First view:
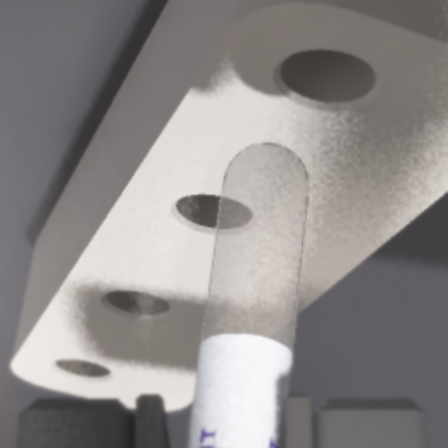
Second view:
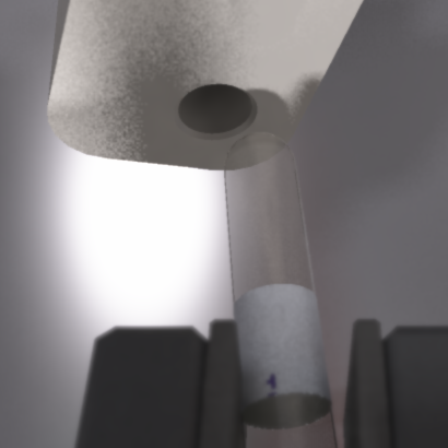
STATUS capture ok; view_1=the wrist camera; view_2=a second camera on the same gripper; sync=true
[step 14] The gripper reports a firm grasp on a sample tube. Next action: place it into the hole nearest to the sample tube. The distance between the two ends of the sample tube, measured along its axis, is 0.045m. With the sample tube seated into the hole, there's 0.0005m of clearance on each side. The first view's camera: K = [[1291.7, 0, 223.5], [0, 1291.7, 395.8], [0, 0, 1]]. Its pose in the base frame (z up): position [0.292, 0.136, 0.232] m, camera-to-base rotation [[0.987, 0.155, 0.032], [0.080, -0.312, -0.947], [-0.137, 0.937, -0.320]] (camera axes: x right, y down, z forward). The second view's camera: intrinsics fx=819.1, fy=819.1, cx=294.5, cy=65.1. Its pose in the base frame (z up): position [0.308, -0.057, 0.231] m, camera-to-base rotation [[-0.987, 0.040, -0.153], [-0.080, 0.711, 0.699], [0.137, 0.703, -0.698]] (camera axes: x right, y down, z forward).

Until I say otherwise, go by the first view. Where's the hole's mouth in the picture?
(327, 81)

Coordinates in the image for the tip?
(270, 149)

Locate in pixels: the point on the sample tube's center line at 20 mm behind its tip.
(248, 330)

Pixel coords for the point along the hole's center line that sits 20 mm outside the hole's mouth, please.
(303, 260)

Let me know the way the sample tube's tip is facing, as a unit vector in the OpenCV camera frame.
[0.12, -0.93, 0.34]

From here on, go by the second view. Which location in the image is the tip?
(257, 140)

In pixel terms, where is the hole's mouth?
(215, 112)

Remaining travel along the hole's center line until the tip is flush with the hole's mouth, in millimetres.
7.2 mm

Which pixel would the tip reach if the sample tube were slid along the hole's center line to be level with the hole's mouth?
(251, 98)

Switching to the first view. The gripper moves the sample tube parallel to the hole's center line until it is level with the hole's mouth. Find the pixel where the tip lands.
(279, 87)

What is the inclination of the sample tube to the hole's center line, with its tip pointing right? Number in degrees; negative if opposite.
-1

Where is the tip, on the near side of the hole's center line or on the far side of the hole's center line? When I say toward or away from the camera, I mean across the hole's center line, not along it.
far side

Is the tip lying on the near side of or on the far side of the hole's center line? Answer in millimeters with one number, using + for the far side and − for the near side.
2.2

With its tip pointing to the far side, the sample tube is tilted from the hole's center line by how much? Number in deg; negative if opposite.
1

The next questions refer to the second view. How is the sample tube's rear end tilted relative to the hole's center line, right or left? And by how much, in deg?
1° left

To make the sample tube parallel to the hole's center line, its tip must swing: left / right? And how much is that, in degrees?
1° left
